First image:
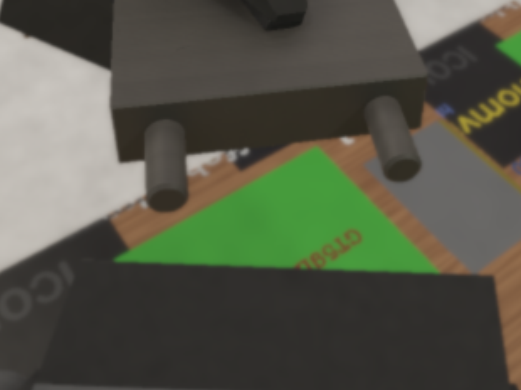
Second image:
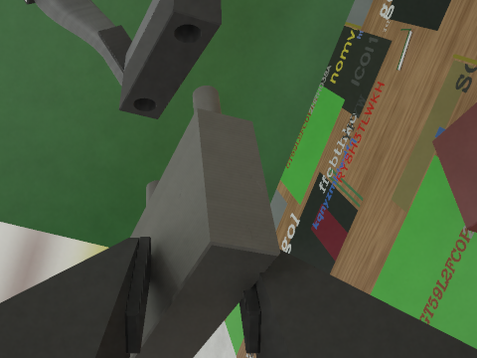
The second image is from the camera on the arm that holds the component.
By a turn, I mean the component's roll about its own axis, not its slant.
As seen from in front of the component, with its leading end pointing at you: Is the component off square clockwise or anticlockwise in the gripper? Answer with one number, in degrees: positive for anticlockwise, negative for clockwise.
21
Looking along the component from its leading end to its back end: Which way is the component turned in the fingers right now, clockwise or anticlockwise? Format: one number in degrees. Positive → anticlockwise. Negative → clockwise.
21
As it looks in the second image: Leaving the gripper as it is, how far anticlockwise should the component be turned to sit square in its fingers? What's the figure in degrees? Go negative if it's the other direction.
21
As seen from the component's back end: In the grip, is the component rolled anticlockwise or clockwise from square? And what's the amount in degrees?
Clockwise, 21 degrees
